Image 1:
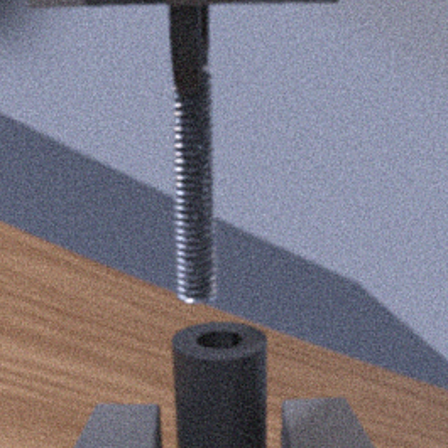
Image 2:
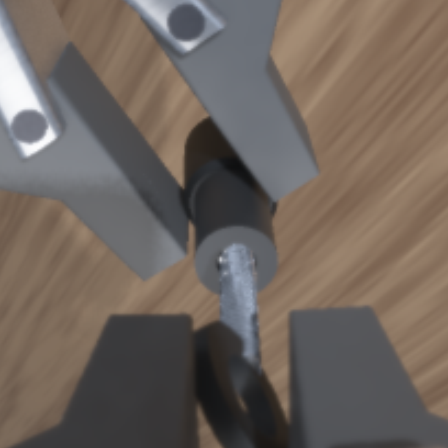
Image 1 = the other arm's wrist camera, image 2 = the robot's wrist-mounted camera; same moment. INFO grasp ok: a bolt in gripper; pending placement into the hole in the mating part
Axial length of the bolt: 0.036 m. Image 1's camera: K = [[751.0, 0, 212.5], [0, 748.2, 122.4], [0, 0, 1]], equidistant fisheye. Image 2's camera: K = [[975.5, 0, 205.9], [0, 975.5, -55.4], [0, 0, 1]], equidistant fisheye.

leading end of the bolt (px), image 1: (196, 296)
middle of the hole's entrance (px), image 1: (219, 339)
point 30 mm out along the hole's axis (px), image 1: (211, 55)
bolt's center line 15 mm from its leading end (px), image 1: (193, 149)
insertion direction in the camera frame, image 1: [0.03, 0.99, 0.13]
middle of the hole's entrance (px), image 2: (236, 263)
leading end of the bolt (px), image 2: (237, 258)
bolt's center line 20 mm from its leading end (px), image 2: (240, 354)
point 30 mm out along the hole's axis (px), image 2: (249, 413)
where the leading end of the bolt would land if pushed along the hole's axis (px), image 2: (234, 233)
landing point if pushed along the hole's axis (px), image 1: (198, 354)

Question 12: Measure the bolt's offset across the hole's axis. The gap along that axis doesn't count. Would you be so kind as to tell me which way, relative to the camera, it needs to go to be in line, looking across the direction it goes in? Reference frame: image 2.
Away from the camera

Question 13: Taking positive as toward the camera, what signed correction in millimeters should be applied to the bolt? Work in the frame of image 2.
-4.1 mm

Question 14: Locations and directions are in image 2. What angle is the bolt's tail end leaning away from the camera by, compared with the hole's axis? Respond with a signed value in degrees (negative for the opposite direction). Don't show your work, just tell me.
-1

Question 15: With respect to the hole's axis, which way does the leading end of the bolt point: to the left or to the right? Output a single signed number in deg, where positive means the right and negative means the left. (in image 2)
2

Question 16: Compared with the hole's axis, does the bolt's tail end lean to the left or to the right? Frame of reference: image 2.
left

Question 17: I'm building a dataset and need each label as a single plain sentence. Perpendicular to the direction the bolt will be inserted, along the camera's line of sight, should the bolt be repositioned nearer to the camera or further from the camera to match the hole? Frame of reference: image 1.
It should be repositioned further from the camera.

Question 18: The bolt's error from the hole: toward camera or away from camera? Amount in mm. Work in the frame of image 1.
Toward camera, 3.5 mm.

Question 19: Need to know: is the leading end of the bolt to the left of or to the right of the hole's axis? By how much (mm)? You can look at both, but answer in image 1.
2.2 mm left

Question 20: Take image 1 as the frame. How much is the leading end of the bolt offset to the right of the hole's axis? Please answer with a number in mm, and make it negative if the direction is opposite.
-2.2
